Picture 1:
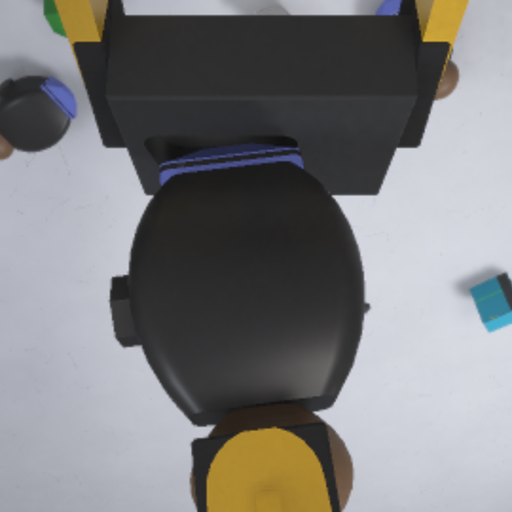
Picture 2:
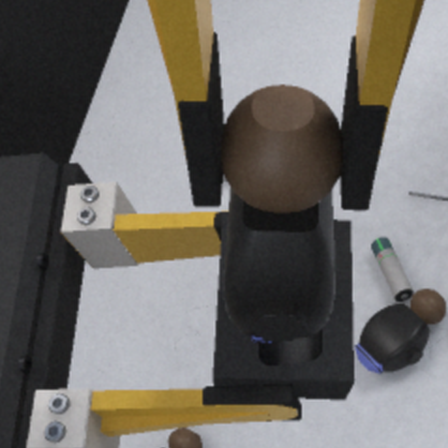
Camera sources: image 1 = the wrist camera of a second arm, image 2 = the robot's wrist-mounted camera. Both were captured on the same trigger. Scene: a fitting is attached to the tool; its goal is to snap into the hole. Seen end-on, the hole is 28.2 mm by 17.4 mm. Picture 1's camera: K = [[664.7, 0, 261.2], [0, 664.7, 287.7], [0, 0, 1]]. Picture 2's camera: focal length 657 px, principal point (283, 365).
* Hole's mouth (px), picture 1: (222, 158)
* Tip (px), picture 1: (228, 154)
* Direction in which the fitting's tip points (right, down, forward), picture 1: [-0.13, -0.93, 0.33]
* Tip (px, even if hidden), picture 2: (278, 312)
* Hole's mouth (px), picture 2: (291, 318)
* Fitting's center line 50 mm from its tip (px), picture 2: (281, 181)
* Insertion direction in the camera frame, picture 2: [-0.07, 0.35, 0.94]
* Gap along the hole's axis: 0.9 mm
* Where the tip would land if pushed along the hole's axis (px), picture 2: (278, 313)
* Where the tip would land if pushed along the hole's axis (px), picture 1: (228, 149)
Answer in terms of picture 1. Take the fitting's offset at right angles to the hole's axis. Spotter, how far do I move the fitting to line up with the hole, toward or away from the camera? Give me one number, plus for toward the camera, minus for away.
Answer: -3.5 mm
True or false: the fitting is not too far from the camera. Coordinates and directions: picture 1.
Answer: True
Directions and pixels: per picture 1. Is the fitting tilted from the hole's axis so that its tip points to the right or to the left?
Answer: Left
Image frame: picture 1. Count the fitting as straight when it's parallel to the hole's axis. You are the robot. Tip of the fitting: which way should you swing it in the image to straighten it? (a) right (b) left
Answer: a
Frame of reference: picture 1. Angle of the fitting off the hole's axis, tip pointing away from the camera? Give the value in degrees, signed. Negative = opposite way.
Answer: 4
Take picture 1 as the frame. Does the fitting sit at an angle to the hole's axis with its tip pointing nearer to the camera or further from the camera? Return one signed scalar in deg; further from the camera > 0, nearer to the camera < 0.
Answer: 4
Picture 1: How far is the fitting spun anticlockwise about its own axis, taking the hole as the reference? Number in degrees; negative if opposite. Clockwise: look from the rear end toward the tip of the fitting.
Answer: 0
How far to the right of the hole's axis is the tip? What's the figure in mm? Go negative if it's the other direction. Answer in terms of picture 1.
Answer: 1.1
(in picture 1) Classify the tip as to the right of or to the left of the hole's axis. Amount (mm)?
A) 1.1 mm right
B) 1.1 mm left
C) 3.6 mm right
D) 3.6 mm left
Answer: A
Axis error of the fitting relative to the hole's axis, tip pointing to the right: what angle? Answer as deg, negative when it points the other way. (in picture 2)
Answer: 4
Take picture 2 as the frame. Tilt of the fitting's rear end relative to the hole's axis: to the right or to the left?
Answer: Left
